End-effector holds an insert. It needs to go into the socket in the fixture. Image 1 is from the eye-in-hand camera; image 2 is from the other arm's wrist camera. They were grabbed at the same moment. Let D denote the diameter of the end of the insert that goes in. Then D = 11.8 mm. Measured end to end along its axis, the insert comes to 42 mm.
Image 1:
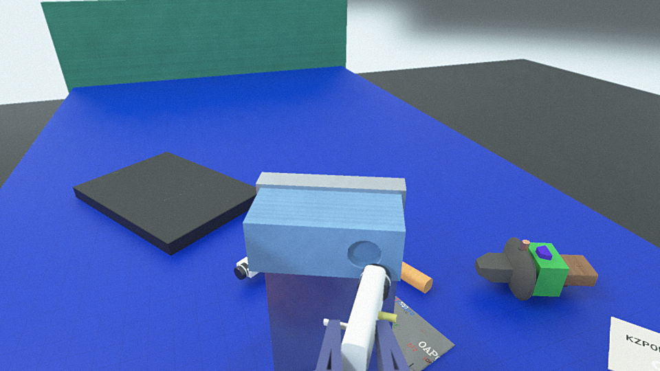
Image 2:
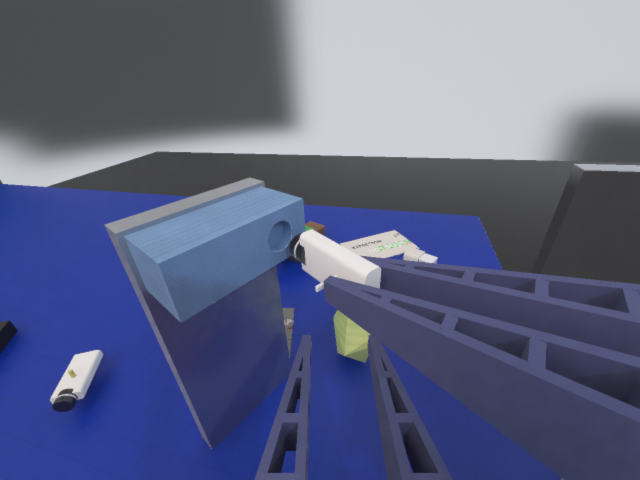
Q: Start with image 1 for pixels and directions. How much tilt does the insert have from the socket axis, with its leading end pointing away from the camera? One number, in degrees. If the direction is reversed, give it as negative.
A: 0
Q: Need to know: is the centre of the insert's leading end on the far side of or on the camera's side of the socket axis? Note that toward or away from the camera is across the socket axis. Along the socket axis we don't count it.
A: Far side
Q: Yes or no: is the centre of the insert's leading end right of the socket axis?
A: Yes
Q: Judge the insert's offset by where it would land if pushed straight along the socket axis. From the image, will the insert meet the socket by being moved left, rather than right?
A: Yes
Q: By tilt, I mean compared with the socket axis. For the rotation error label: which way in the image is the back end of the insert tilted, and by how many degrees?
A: Left, 10°
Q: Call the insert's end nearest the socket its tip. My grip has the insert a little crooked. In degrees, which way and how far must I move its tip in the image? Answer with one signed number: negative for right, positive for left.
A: 10°
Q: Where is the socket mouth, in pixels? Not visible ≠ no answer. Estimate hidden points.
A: (364, 254)
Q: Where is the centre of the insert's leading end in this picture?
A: (376, 274)
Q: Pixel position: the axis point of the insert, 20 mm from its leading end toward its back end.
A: (367, 312)
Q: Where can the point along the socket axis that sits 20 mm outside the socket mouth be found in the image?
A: (363, 290)
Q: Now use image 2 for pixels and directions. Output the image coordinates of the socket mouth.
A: (280, 236)
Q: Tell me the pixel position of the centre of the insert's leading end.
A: (299, 244)
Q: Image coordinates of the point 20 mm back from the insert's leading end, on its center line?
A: (330, 264)
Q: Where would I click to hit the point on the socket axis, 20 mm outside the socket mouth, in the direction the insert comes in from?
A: (315, 251)
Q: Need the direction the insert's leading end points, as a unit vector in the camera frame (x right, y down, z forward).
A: [-0.63, -0.37, 0.68]
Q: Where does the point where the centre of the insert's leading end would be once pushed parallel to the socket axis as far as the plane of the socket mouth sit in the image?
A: (290, 240)
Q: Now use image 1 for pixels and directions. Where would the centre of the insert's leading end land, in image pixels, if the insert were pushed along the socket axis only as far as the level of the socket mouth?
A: (376, 265)
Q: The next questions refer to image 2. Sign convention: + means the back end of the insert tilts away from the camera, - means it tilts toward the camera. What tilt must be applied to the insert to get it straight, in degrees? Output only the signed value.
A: +7
